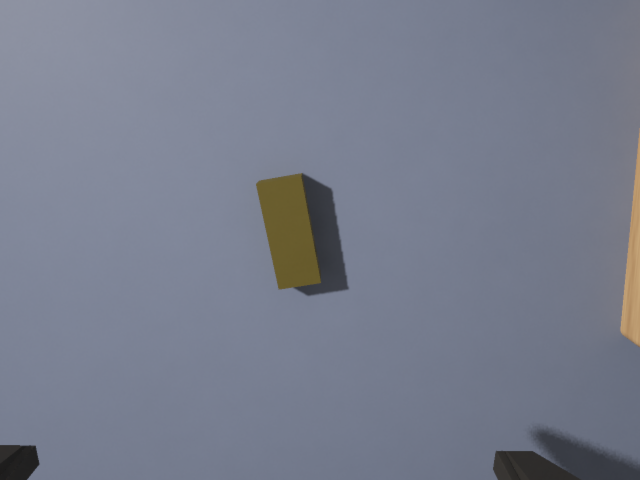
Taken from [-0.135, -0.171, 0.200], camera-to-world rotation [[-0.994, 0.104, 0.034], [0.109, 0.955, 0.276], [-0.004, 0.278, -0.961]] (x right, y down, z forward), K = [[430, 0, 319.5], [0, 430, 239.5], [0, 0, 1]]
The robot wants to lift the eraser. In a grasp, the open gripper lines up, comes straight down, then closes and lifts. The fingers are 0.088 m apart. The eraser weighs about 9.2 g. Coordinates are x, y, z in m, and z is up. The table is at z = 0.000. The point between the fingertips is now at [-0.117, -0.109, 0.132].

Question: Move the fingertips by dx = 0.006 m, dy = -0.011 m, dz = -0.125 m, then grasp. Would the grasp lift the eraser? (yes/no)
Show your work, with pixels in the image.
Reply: Open fingertips: [188, 233] and [377, 235]
Their height above the table: 0.007 m
Way in: clear.
The fingers overlap it by 0.004 m from their tips.
Width at the pads: 0.020 m
Once gripped, the pads press on it about 10° from head-on.
Weight: about 9.2 g
Center of mass: [290, 232], 0.001 m horizontally from the middle of where it's gripped
The pads can hold that.
Answer: yes
